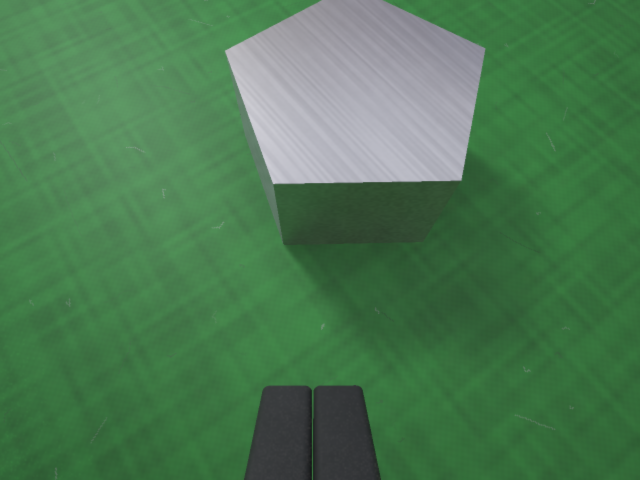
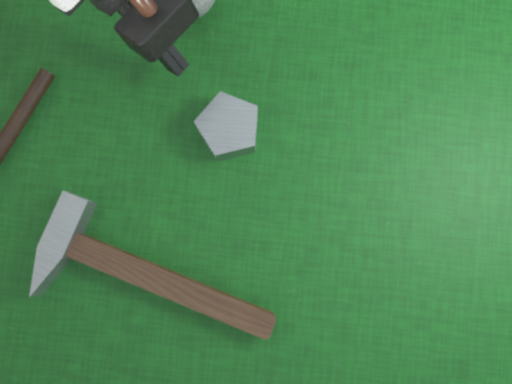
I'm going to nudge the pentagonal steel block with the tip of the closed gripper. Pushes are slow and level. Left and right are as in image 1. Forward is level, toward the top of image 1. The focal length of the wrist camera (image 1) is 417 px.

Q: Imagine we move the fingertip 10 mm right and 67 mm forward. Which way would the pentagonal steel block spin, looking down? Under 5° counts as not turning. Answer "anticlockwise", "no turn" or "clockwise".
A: no turn

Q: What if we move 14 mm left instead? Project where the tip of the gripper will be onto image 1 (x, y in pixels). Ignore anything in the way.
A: (230, 442)
